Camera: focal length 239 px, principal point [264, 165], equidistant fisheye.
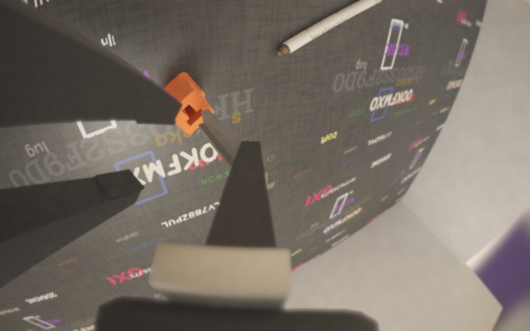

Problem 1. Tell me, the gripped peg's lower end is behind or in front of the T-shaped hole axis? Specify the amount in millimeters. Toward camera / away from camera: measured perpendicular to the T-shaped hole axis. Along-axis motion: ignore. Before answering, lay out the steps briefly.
Leading end at [205, 117], T-shaped hole at [191, 113]
Gap along the axis ≈ 8.7 mm
Pushed straight in, it lands at [201, 110]
Its miss has a component of 2.9 px away from the viewer
Scale that way ≈ 1.45 px/mm
Offset = 2.9 / 1.45 = 2.0 mm
=> 2.0 mm behind
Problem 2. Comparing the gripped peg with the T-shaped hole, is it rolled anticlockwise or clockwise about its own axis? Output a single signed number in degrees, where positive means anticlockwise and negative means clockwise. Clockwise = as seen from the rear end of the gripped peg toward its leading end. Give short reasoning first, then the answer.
Across its leading end, its midline runs from [197, 120] to [214, 114]
Matched to the T-shaped hole, that would run from [199, 124] to [212, 111]
So it's rolled about 30° clockwise
=> -30
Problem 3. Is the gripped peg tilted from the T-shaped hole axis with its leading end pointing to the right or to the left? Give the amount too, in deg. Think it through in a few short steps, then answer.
Leading end at [205, 117]
30 mm back along its center line: [229, 144]
If it were straight, that would be at [226, 147]
The difference has a component of 4.7 px to the right
At about 2.16 px/mm, that's 4.7 / 2.16 = 2.2 mm
Its rear end leans asin(2.2 / 30) = 4° that way, so its leading end points to the left
=> 4 deg left
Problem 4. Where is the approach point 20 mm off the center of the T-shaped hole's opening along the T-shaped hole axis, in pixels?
[201, 131]
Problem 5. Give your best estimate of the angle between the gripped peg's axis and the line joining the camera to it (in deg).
34
